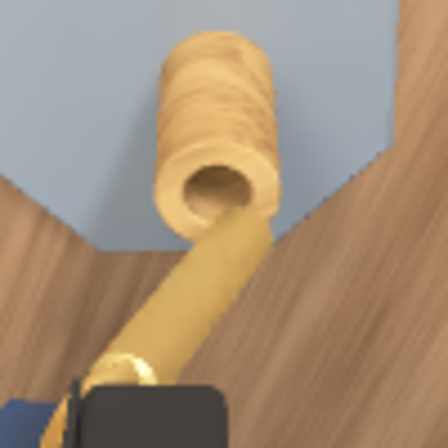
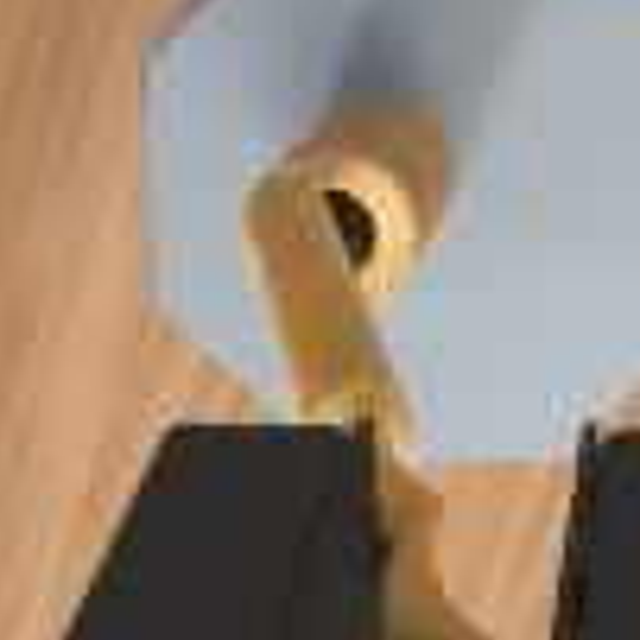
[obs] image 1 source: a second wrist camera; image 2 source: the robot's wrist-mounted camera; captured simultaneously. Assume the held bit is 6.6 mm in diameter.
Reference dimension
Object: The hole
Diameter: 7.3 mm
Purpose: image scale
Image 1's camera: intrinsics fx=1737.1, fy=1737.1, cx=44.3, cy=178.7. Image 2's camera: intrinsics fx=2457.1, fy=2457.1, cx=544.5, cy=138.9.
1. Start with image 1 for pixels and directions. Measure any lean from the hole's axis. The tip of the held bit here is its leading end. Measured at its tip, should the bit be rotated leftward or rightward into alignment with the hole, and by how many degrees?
Leftward, 18°

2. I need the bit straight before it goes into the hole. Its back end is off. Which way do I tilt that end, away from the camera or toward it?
Away from the camera.

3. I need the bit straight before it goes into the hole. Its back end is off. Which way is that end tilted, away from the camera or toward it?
Toward the camera.

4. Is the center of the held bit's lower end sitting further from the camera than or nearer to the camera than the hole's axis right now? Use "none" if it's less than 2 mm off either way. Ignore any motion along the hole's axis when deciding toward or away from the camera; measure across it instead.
Further

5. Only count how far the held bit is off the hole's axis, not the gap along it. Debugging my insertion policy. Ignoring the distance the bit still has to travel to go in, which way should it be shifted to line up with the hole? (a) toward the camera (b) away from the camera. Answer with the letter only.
a
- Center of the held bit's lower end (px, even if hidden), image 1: (244, 233)
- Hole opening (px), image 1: (217, 196)
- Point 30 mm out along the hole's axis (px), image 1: (219, 370)
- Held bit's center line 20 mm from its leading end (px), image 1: (184, 308)
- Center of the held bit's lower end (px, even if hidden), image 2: (284, 211)
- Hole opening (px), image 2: (329, 234)
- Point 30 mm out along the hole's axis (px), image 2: (250, 328)
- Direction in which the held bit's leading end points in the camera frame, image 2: [-0.23, -0.34, 0.91]
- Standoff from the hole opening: 3.4 mm
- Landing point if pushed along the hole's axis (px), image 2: (293, 202)
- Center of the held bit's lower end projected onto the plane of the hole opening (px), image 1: (243, 216)

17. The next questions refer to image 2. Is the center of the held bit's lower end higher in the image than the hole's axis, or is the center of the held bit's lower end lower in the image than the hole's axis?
Higher
